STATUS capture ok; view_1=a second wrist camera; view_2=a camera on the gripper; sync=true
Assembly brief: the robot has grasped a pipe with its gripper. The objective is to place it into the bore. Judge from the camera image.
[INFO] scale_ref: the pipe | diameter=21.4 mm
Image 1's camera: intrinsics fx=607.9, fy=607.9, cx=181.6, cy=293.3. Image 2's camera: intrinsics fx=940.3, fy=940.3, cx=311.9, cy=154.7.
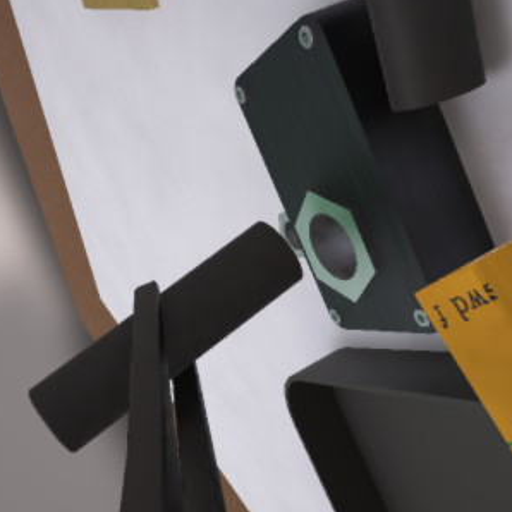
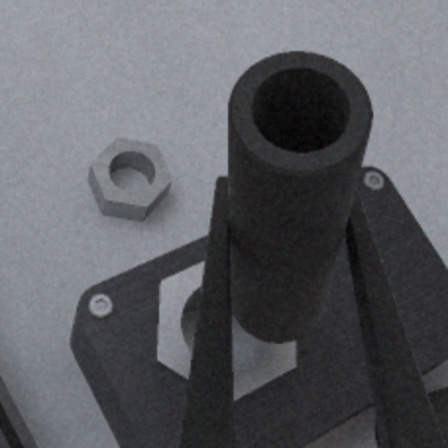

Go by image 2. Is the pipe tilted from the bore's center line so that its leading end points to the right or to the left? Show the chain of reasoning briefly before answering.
Leading end at (278, 296)
50 mm back along its center line: (289, 200)
If it were straight, that would be at (349, 201)
The difference has a component of 58.1 px to the left
At about 5.47 px/mm, that's 58.1 / 5.47 = 10.6 mm
Its back end leans asin(10.6 / 50) = 12° that way, so its leading end points to the right
Final answer: Right
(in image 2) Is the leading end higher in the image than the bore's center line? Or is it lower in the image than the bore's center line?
Higher
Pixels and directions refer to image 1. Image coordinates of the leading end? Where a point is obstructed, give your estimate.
(278, 251)
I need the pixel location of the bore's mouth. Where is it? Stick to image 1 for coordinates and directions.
(331, 247)
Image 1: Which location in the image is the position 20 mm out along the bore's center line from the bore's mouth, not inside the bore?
(278, 274)
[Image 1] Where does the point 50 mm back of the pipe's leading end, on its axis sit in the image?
(142, 353)
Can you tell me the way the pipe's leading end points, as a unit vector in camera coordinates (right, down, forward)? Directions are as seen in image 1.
[0.79, -0.59, 0.16]
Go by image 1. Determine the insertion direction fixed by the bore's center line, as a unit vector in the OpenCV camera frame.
[0.86, -0.42, 0.28]
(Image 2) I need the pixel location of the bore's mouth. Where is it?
(228, 323)
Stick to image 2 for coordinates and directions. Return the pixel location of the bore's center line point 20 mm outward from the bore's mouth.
(247, 295)
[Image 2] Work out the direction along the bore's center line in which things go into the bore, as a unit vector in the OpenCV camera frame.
[-0.28, 0.46, 0.84]
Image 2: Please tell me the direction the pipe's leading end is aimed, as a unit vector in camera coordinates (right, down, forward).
[-0.07, 0.47, 0.88]
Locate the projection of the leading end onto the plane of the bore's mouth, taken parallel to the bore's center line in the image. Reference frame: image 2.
(258, 323)
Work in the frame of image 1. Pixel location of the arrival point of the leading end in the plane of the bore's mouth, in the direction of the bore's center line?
(328, 226)
